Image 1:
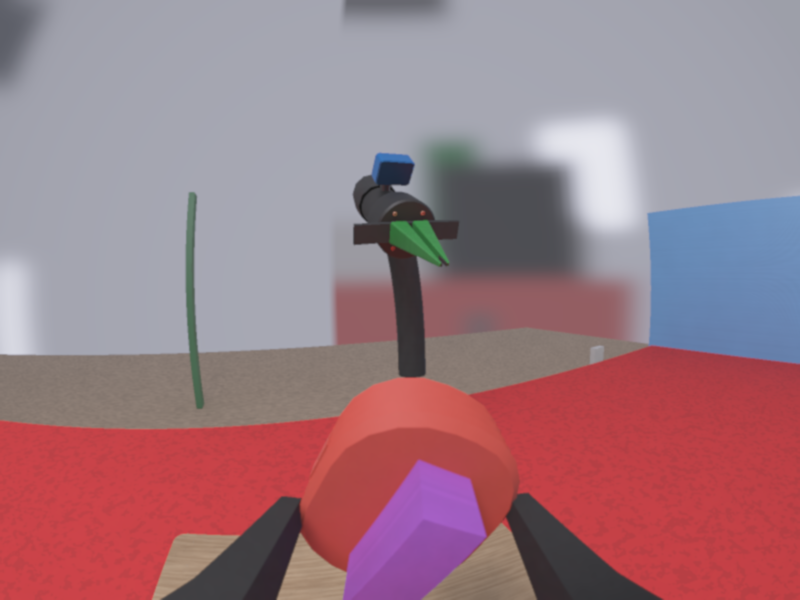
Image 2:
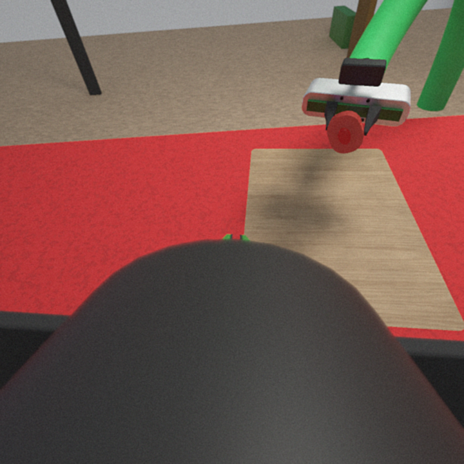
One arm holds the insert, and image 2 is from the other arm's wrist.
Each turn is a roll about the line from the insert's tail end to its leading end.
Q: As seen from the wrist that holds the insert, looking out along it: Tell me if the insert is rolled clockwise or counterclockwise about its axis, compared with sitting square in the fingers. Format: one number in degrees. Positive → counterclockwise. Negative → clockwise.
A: -28
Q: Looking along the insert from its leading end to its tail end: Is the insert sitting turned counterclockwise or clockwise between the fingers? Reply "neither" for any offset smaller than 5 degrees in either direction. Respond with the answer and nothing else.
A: counterclockwise
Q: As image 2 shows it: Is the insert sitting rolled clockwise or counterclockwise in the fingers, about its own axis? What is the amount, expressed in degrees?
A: counterclockwise, 28 degrees
